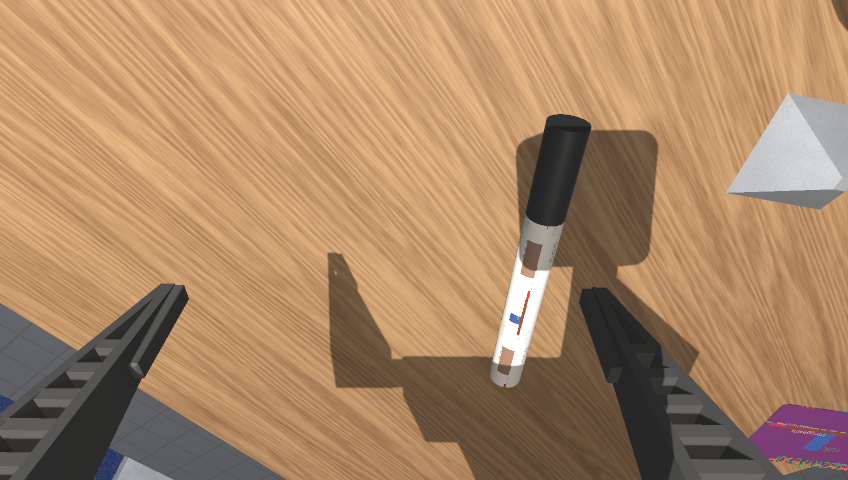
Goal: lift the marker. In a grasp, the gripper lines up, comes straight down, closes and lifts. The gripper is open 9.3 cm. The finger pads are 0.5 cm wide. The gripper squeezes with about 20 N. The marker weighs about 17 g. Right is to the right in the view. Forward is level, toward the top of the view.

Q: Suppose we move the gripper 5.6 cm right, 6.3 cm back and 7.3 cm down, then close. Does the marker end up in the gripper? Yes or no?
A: No

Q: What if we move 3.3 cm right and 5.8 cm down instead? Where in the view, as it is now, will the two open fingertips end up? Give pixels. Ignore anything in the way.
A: (354, 173) and (636, 175)

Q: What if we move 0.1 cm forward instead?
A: (186, 287) and (580, 291)

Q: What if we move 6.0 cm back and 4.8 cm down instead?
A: (278, 325) and (521, 327)

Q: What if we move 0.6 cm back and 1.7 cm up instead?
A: (164, 363) and (594, 367)
